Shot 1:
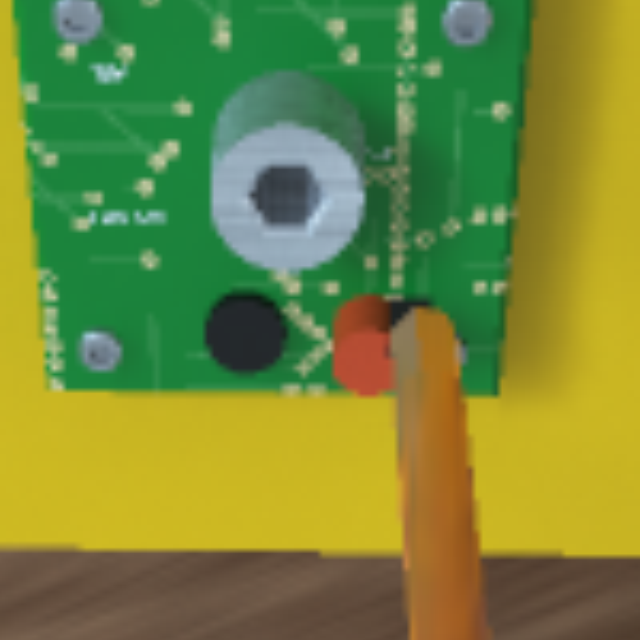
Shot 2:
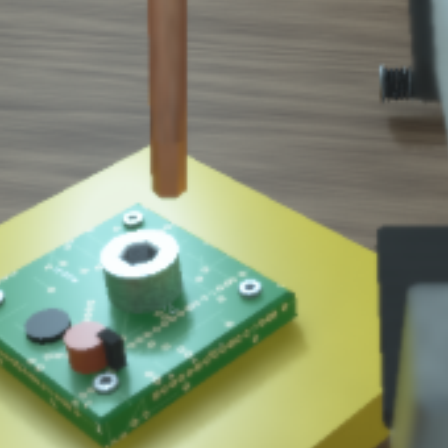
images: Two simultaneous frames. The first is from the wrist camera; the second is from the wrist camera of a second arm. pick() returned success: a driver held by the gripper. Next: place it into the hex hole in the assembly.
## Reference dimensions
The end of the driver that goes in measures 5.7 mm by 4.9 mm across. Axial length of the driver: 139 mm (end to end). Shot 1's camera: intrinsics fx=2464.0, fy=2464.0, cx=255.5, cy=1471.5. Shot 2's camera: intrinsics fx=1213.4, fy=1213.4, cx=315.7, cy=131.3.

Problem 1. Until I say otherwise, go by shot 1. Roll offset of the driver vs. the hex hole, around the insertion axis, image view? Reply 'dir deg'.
cw 12.3
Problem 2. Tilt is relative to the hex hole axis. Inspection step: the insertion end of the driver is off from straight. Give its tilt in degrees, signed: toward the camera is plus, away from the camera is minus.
-6.6°
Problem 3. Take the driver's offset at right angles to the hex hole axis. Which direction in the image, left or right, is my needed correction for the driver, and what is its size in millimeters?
Left, 12 mm
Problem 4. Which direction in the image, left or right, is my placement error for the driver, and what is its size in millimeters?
Right, 12 mm
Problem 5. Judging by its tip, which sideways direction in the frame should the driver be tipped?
Right
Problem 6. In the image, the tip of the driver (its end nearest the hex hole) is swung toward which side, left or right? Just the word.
left
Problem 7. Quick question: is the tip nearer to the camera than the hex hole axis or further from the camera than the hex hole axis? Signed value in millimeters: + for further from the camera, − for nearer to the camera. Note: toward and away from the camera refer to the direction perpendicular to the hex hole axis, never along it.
0
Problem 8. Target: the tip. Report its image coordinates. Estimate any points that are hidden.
[423, 336]
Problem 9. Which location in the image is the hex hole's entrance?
[286, 200]
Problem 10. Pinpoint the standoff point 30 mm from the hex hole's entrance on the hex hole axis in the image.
[278, 429]
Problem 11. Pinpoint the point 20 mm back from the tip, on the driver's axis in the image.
[435, 473]
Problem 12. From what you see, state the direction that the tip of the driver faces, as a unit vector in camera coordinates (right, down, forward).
[0.00, -0.80, 0.60]
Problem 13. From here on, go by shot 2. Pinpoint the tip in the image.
[169, 191]
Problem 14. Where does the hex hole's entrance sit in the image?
[139, 252]
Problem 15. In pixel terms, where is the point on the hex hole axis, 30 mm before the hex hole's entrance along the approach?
[114, 100]
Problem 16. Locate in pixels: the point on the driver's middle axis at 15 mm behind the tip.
[168, 106]
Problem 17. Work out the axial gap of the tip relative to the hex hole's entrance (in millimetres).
18
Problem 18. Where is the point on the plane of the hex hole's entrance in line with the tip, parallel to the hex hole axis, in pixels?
[182, 280]
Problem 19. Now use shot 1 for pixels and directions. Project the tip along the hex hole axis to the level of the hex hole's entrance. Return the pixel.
[422, 205]
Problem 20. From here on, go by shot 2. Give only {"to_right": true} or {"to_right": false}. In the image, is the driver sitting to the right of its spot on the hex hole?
{"to_right": true}
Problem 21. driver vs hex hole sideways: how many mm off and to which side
6 mm, right
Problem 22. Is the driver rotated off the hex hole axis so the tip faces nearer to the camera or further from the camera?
nearer
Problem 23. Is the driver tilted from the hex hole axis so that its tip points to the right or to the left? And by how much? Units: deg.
6.5 deg left
